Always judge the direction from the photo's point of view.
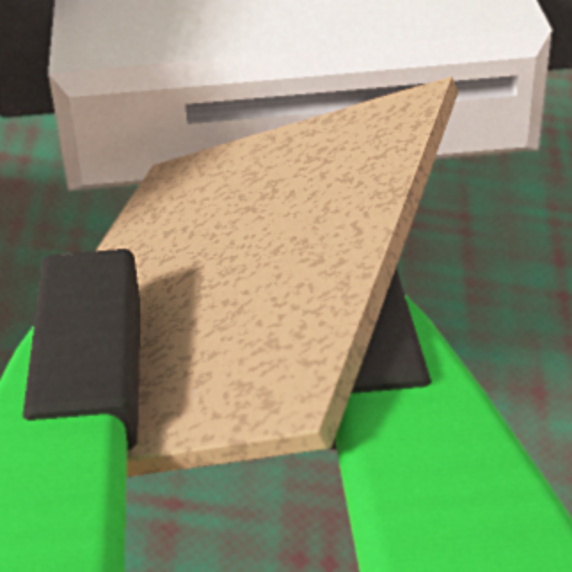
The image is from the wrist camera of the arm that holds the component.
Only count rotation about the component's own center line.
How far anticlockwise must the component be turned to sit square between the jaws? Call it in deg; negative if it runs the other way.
-24.4
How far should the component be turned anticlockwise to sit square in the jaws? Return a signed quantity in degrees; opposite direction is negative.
-24.4
